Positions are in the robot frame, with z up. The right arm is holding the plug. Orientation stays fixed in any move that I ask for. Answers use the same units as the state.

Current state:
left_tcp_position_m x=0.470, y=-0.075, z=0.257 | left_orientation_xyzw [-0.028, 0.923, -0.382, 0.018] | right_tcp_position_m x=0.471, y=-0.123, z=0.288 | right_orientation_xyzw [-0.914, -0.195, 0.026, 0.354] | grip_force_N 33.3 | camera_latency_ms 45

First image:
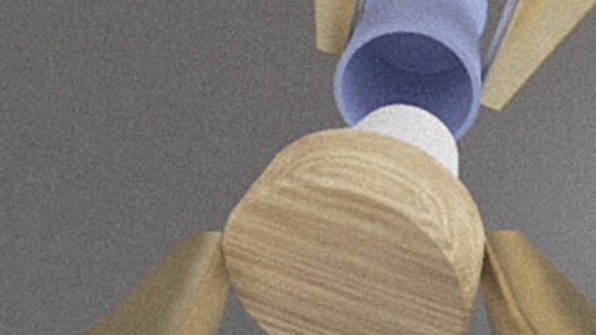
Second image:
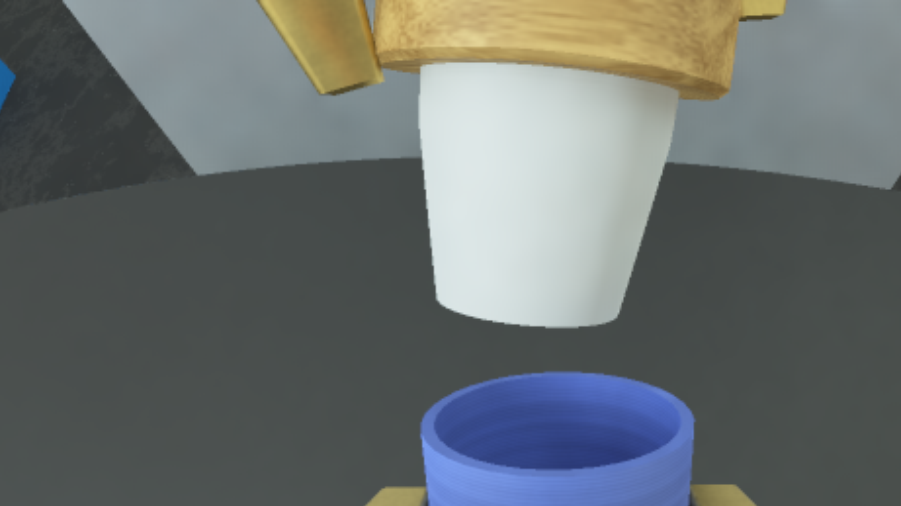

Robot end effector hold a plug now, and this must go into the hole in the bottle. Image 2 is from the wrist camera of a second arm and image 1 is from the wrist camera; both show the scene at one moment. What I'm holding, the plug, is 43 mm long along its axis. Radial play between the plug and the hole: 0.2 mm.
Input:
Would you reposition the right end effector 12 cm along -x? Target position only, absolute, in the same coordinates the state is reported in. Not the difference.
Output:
x=0.351, y=-0.123, z=0.288

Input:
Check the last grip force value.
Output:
33.3 N
